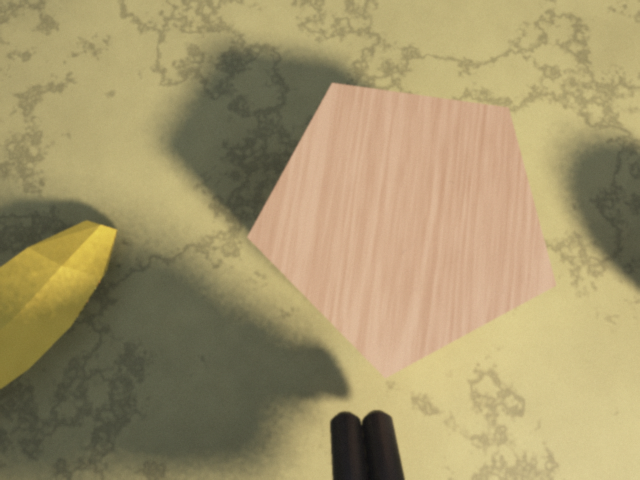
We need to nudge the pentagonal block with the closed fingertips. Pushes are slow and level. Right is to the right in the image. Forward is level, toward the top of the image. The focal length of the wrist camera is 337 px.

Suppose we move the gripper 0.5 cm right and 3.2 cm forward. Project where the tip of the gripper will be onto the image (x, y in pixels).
(375, 313)

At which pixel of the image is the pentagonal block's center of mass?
(389, 227)

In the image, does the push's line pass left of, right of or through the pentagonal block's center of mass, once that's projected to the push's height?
Through it

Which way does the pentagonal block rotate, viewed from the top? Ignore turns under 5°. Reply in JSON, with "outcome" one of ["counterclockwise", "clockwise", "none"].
{"outcome": "none"}

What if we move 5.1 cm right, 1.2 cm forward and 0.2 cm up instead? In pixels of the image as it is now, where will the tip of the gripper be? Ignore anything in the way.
(524, 381)
